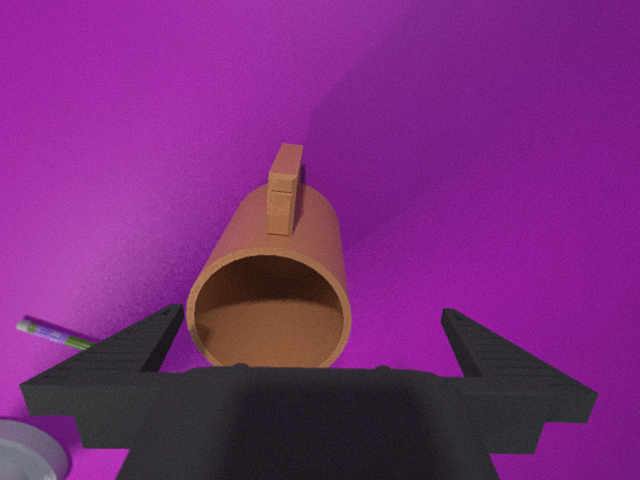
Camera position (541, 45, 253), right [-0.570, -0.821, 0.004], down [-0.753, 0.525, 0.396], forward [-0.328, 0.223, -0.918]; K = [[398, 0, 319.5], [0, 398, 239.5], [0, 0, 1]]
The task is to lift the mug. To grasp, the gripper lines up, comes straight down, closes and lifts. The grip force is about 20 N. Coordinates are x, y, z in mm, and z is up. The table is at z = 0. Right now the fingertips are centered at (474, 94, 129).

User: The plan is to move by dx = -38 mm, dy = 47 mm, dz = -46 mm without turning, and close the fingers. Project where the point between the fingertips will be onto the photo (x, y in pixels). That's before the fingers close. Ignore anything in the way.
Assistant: (283, 356)

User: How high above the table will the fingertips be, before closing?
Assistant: 83 mm

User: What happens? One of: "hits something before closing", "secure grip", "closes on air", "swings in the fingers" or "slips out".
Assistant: slips out

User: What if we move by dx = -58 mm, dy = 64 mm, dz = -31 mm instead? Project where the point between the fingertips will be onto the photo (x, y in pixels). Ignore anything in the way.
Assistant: (278, 414)

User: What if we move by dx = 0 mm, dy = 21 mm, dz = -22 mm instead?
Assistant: (274, 307)
